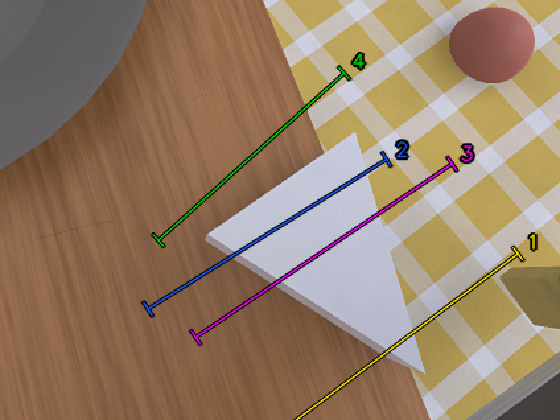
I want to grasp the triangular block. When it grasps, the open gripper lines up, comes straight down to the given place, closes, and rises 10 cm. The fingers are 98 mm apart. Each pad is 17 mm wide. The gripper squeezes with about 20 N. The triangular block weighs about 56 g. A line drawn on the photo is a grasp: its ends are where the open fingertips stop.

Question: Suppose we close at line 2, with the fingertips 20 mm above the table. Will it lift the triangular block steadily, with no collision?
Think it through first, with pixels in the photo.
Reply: Open fingertips: (147, 309) and (386, 159)
Way in: clear.
The fingers overlap it by 8 mm from their tips.
Width at the pads: 58 mm
Once gripped, the pads press on it about 5° from head-on.
Weight: about 56 g
Center of mass: (316, 245), 13 mm horizontally from the middle of where it's gripped
The pads can hold that.
Answer: Yes
